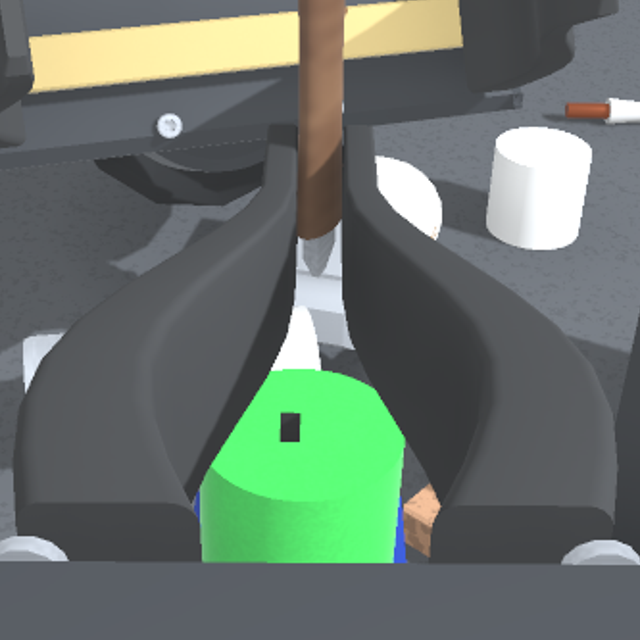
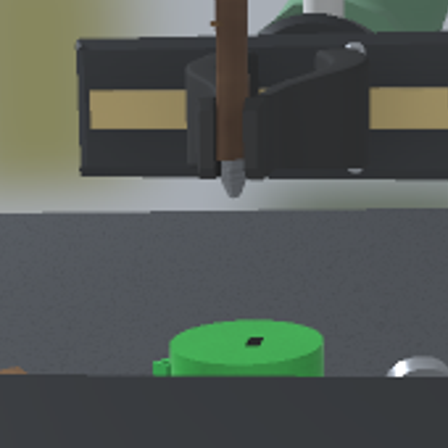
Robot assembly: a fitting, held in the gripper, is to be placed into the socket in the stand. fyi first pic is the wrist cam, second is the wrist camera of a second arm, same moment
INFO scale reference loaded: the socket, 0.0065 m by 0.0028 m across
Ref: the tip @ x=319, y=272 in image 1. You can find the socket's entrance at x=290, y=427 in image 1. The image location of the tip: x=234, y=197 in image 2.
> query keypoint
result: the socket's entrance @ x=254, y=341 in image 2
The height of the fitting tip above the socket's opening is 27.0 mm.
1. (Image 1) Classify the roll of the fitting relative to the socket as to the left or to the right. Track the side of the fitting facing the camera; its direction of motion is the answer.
Left
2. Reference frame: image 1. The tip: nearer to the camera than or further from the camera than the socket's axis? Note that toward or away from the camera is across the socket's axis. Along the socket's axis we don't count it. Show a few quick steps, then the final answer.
Image 1: tip at x=319, y=272, socket at x=290, y=427
Image 2: tip at x=234, y=197, socket at x=254, y=341
Let g be the gap along the axis, d the offset away from image 1's camera, and s the offset to the right in image 1
s ≈ 3.1 mm
In image 1 it looks 19.5 mm out along the axis: 0.77 g + 0.64 d - 0.01 s = 19.5
In image 2 it looks 26.7 mm out along the axis: 0.96 g - 0.28 d + 0.05 s = 26.7
Solving: g = 27.1 mm, d = -2.0 mm
Answer: Nearer
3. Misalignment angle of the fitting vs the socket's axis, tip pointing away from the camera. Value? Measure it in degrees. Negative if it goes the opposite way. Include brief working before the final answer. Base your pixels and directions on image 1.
If it were straight, the fitting would be seen about 58° from end-on
It's seen about 59° from end-on
Its upper end leans 59 - 58 = 1° further from the camera, so its tip points nearer to the camera
Answer: -1
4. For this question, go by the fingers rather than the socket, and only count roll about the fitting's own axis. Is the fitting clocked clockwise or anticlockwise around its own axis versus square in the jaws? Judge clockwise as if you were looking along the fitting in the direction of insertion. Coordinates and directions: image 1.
Clockwise
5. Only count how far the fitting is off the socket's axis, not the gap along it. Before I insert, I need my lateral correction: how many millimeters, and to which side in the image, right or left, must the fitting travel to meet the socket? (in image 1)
3.1 mm, left
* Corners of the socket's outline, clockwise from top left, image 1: x=280, y=412, x=300, y=412, x=299, y=442, x=279, y=441
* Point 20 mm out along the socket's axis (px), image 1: x=293, y=308
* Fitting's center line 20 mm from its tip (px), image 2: x=232, y=90
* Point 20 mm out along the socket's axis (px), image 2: x=250, y=236
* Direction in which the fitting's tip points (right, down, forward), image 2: [0.02, 0.99, 0.12]
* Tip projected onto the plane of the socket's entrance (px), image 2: x=240, y=338
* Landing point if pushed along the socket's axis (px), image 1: x=312, y=437
